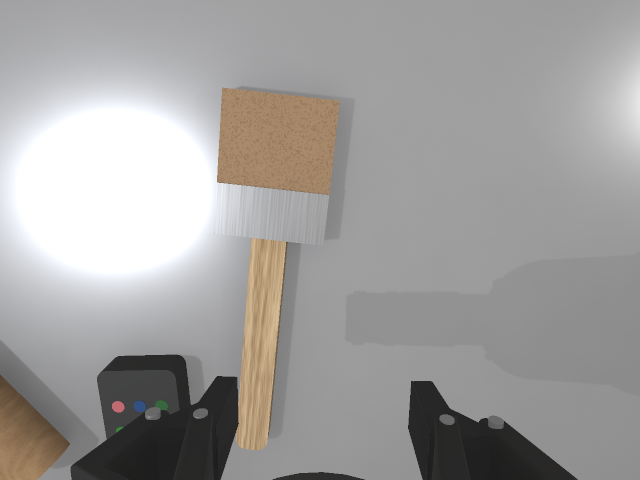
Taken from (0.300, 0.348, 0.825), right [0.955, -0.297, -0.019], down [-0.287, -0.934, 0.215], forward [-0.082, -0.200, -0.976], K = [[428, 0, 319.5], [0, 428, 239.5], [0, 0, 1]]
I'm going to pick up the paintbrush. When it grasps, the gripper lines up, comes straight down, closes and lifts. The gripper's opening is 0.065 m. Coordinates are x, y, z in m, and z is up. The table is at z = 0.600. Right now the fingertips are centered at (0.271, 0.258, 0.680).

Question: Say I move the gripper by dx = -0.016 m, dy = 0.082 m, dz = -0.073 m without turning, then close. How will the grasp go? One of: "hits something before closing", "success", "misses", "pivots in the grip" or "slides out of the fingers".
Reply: hits something before closing
